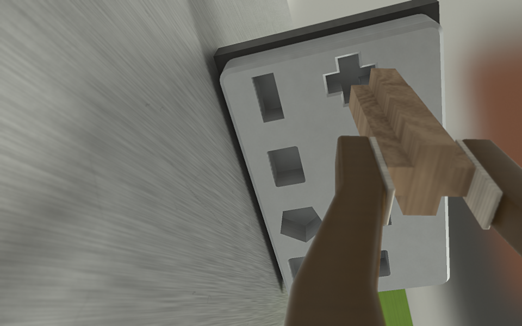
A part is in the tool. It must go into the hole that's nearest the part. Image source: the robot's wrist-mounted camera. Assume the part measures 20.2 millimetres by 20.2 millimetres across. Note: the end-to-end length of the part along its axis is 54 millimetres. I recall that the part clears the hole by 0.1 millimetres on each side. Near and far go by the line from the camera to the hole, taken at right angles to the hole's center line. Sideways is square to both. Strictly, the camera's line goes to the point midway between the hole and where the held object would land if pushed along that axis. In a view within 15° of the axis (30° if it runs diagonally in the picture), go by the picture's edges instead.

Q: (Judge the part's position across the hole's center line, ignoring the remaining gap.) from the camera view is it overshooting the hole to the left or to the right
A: to the right

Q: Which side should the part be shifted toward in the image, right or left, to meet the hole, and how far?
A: Left, 7 mm

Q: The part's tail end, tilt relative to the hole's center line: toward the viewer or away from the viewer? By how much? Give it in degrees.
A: Away, 1°

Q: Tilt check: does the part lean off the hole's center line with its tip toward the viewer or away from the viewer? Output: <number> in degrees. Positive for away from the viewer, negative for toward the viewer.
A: -1

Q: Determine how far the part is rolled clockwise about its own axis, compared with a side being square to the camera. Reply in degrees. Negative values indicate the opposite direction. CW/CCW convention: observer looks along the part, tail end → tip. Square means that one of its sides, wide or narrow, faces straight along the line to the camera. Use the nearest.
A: 35

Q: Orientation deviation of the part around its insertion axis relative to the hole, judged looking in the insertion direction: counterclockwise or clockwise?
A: clockwise

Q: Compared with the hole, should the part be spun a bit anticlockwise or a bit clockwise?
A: anticlockwise
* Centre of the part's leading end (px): (378, 96)
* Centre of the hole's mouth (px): (351, 80)
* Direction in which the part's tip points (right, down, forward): [0.04, -0.52, 0.85]
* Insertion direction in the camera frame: [0.07, -0.52, 0.85]
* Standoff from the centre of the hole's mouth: 26 mm
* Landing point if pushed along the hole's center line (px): (366, 72)
